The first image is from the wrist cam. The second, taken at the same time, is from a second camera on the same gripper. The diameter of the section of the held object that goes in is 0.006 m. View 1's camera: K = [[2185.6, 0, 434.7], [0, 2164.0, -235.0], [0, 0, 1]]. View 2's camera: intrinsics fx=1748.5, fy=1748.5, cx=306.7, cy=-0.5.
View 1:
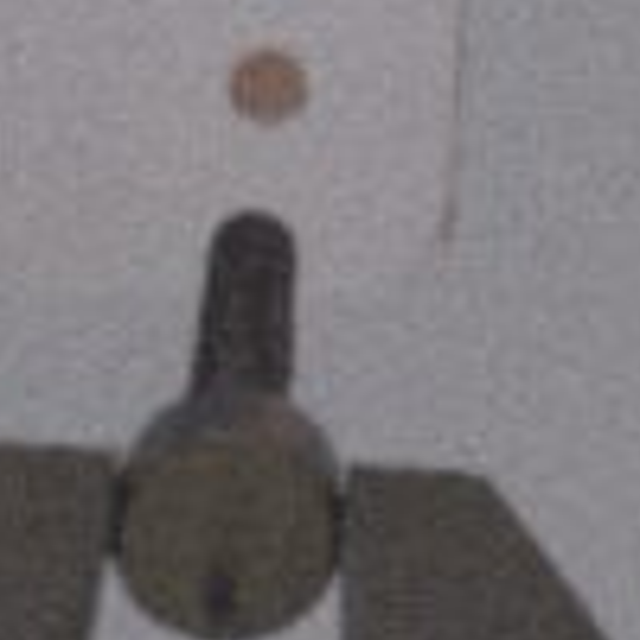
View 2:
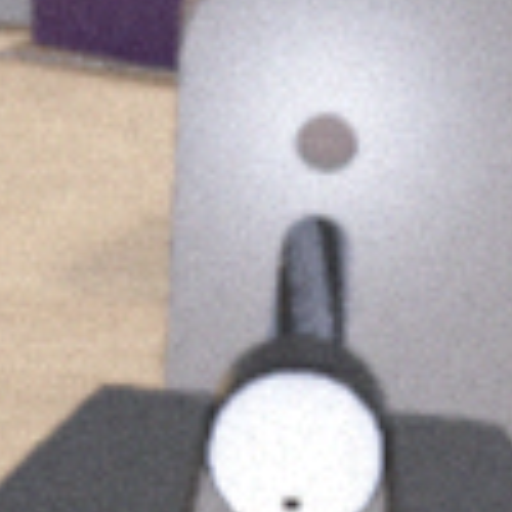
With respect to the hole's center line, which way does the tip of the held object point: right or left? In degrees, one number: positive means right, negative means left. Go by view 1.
0

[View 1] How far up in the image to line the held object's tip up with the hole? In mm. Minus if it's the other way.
2

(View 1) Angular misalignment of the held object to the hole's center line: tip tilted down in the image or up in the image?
up

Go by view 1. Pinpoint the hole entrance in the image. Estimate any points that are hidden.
(267, 87)

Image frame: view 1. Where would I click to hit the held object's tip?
(252, 250)

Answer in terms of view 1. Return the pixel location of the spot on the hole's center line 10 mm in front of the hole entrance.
(264, 119)

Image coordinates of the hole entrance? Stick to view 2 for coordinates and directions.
(326, 143)

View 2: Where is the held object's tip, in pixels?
(316, 247)

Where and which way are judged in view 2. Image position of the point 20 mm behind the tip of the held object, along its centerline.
(308, 333)

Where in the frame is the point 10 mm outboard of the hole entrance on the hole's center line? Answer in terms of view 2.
(323, 171)

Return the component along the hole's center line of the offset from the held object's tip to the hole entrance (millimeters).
37

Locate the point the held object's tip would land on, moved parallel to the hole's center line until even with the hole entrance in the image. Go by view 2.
(327, 127)

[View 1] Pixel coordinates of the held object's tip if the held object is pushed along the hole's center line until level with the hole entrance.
(266, 107)
